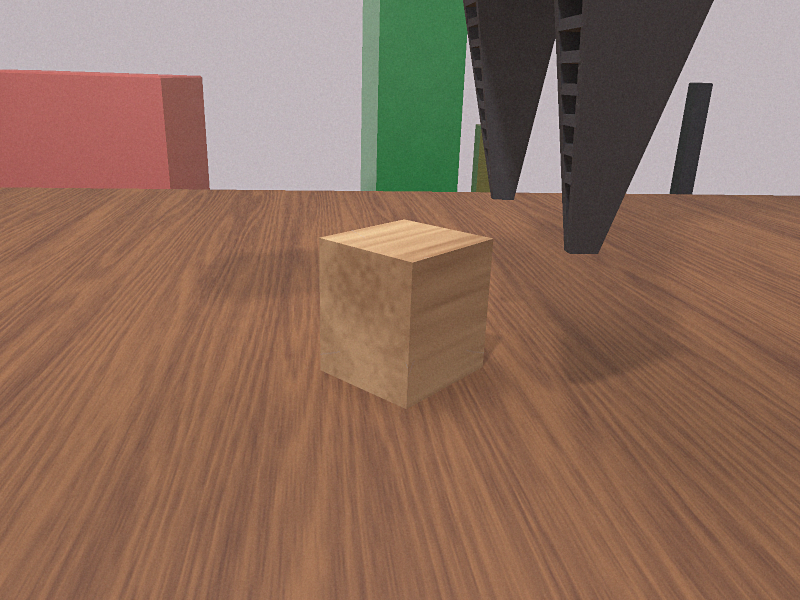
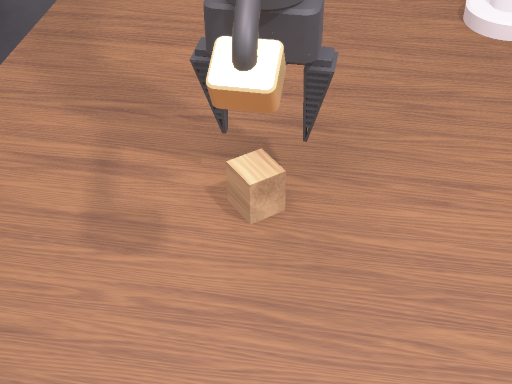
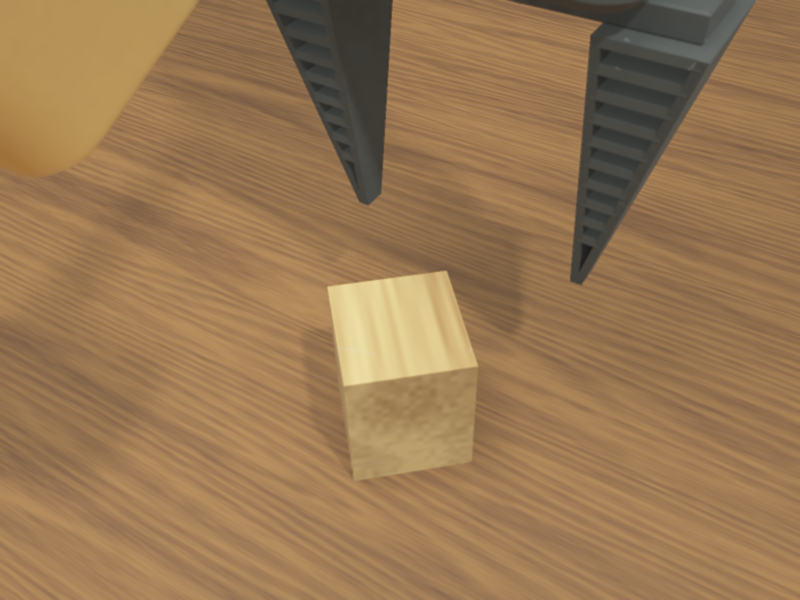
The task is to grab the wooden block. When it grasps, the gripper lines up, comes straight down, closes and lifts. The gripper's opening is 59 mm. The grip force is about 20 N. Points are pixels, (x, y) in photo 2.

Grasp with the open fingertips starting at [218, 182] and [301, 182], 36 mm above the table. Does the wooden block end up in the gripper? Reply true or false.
false
